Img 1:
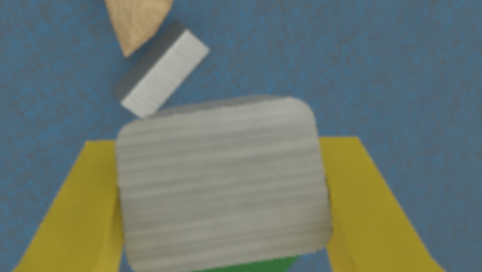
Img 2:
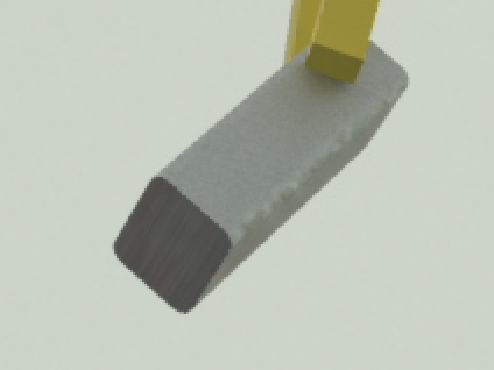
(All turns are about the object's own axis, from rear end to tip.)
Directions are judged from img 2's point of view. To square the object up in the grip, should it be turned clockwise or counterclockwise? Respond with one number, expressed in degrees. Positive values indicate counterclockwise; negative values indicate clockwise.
7
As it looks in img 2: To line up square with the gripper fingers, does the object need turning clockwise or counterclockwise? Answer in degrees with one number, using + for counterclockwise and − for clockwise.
7
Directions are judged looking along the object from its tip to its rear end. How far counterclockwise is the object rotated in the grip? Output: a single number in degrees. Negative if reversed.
-7
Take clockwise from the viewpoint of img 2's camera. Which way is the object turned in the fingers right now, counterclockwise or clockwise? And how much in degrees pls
7° clockwise
